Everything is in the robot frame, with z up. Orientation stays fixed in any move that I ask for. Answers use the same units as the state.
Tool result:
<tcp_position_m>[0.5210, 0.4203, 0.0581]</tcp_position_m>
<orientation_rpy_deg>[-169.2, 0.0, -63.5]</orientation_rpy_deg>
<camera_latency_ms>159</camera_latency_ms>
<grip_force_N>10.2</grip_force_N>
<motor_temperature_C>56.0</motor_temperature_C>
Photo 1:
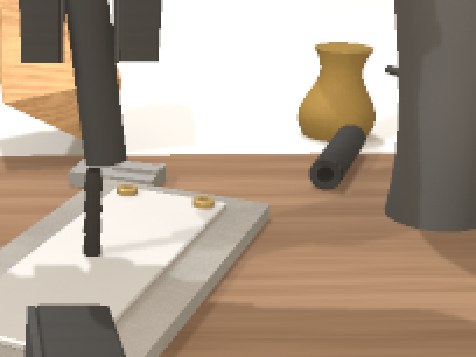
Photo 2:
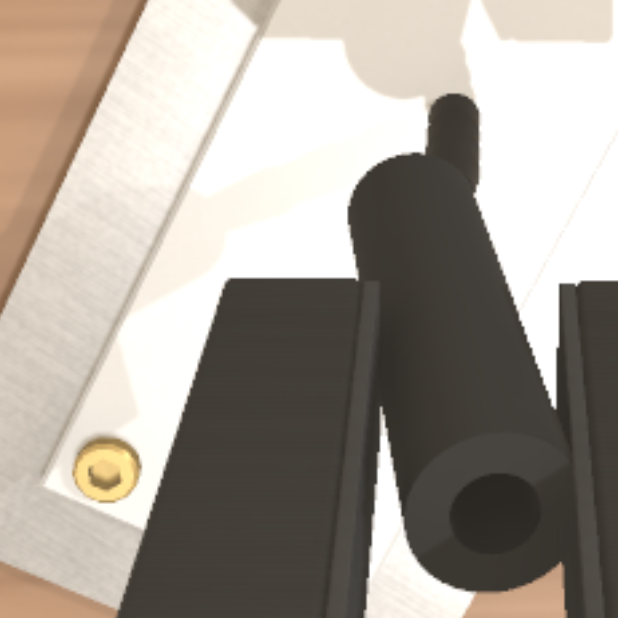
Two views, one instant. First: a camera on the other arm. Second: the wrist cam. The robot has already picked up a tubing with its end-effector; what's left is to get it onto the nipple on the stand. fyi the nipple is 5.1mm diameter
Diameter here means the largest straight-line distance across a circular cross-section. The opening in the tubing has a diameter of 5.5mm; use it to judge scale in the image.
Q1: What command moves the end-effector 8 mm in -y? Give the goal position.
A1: [0.5210, 0.4123, 0.0581]
